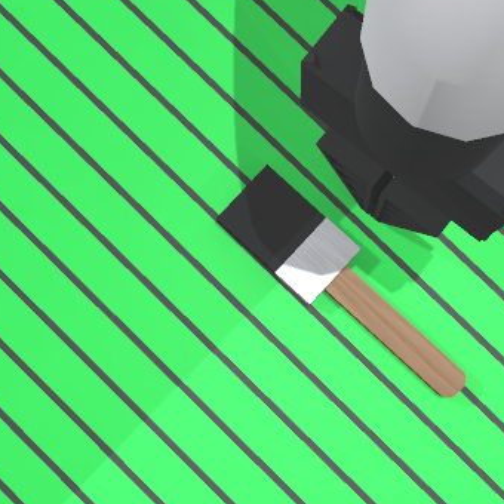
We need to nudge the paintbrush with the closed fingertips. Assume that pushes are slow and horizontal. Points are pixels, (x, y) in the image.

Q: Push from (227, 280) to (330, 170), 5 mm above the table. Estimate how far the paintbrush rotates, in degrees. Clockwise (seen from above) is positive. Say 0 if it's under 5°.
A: 43
